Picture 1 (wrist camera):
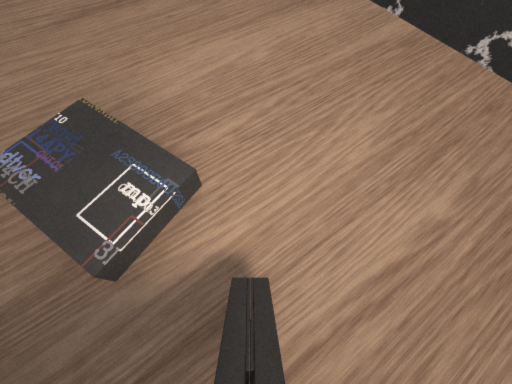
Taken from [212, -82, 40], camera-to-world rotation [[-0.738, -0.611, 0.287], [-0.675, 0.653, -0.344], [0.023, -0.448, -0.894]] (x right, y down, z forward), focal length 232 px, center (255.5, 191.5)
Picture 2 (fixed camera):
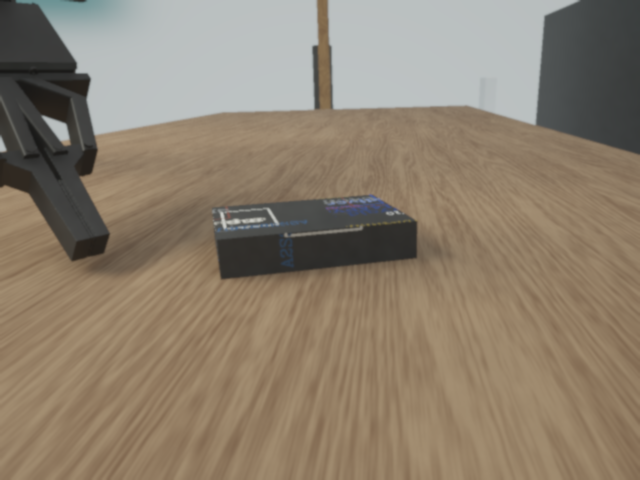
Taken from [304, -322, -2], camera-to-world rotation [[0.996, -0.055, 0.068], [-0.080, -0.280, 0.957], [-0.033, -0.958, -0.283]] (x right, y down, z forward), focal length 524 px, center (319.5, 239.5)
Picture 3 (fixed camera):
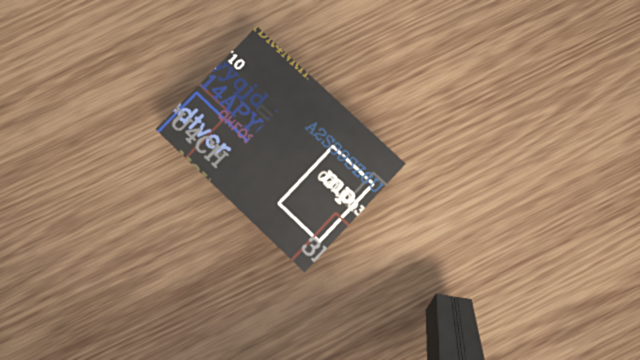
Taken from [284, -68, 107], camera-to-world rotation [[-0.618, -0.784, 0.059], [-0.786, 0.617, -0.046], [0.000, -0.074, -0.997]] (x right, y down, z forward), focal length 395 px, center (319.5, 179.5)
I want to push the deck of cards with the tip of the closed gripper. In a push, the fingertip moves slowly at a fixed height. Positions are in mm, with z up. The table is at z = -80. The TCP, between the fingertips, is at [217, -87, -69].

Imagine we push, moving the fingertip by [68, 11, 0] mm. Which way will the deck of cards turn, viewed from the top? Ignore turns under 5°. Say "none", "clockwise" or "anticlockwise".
none

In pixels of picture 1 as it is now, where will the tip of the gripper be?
[136, 208]

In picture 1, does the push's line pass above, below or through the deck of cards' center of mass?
Through it

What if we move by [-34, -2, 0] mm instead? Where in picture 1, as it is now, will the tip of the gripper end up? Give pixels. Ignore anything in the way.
[317, 349]

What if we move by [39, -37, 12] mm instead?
[245, 171]
